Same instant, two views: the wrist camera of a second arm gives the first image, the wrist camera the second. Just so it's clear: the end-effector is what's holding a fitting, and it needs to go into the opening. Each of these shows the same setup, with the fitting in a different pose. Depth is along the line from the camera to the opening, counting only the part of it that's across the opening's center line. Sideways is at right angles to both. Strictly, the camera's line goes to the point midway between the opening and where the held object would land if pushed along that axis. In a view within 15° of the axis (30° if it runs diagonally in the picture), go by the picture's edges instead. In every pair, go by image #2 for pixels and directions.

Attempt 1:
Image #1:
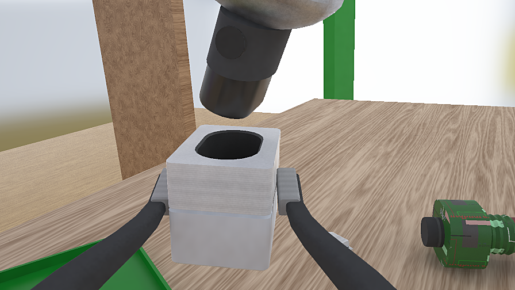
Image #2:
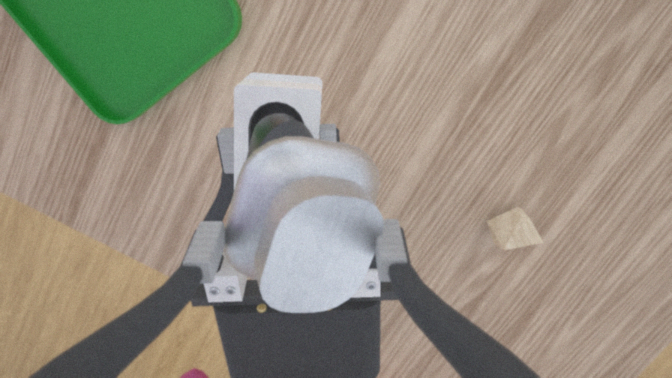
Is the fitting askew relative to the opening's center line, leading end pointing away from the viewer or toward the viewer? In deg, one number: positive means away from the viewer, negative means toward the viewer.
-5
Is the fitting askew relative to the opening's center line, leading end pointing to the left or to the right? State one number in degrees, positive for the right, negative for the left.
-21
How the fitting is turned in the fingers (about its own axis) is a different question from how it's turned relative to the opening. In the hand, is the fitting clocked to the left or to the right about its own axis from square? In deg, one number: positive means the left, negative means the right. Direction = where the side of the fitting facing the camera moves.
-19
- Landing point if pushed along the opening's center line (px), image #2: (276, 139)

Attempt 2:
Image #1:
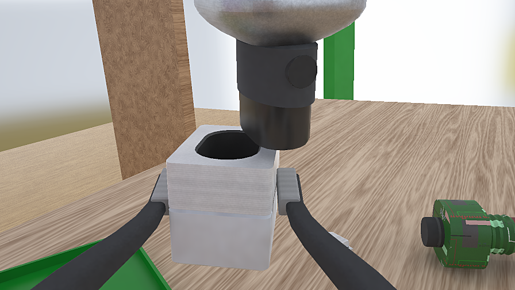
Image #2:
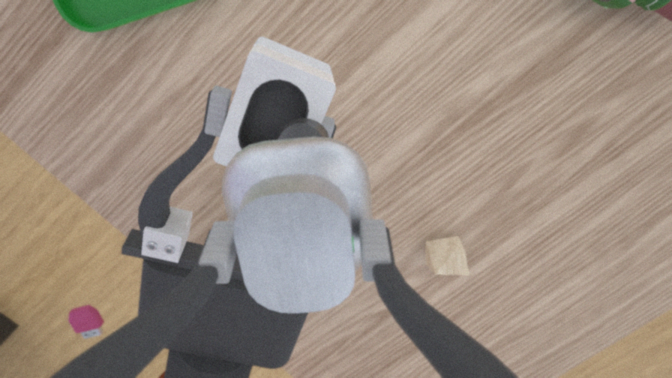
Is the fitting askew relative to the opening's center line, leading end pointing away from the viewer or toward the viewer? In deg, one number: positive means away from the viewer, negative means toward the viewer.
-5
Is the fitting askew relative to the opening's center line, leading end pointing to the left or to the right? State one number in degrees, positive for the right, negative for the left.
3
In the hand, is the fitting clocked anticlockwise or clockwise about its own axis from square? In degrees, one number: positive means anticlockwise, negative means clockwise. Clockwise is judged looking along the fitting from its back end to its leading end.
5
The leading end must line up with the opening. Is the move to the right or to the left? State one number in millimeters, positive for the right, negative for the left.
-13.4
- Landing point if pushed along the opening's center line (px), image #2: (306, 149)

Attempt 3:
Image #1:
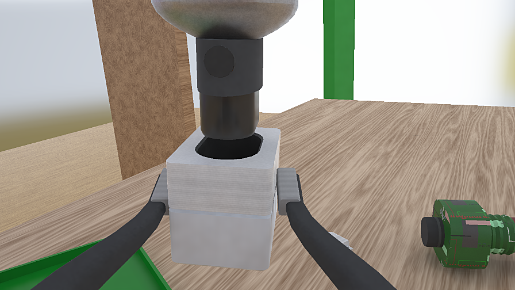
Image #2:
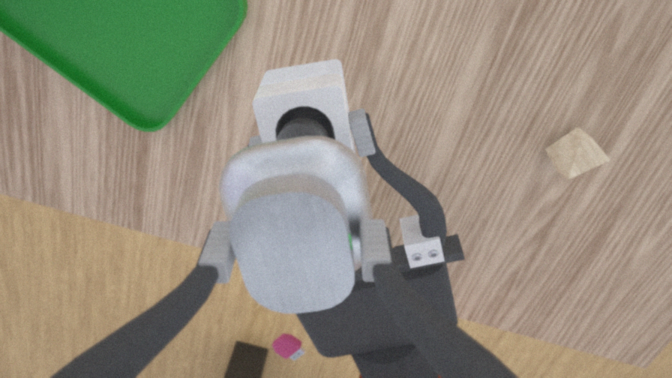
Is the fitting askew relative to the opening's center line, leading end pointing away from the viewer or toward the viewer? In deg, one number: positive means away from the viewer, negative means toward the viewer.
0
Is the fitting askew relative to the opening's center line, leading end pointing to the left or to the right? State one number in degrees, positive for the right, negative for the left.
0
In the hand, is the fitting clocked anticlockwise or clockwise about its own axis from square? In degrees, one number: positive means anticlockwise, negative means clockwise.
9
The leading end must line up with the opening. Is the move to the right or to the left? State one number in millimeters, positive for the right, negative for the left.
-0.1
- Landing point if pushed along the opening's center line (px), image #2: (308, 147)

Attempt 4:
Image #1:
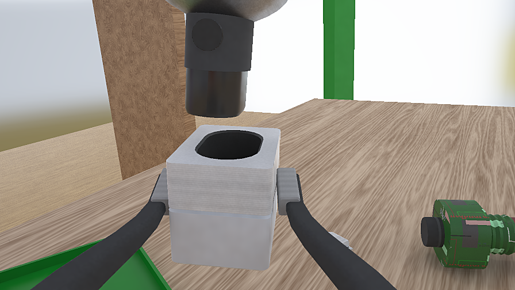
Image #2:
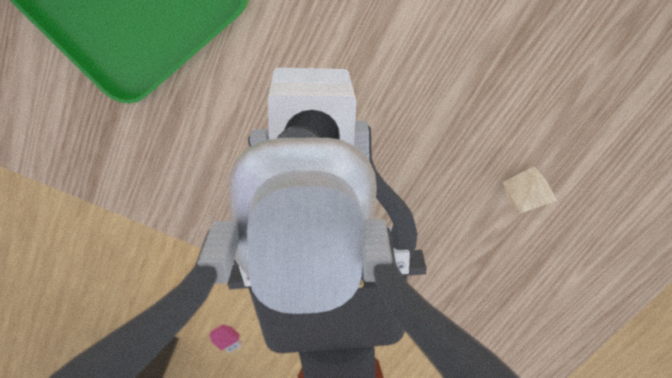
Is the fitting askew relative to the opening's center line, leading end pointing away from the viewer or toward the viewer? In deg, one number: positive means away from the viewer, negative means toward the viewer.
4
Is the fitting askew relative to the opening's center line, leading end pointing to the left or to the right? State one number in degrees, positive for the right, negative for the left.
-3
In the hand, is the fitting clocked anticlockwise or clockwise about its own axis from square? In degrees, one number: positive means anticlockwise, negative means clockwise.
-3
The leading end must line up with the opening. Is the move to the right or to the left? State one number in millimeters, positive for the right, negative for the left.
5.1
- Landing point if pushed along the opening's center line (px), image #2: (298, 149)

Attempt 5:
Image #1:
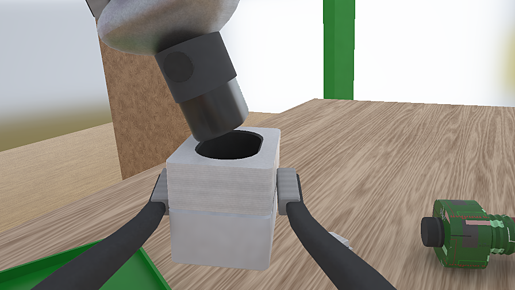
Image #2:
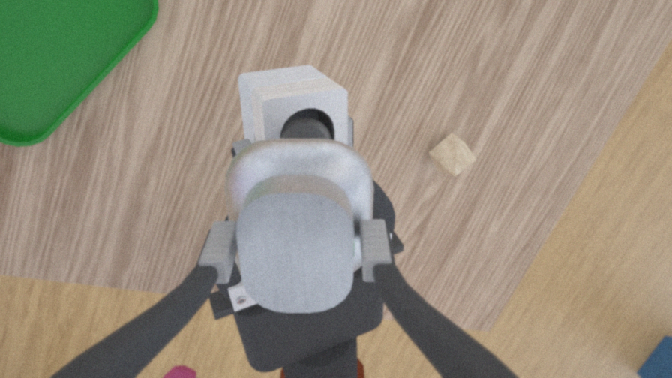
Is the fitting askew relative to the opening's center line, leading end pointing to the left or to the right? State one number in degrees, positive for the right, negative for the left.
19
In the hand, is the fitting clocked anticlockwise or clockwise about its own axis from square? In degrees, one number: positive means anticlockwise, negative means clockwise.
-1
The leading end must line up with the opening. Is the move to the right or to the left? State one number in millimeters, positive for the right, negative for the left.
1.5
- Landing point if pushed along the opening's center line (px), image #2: (301, 148)
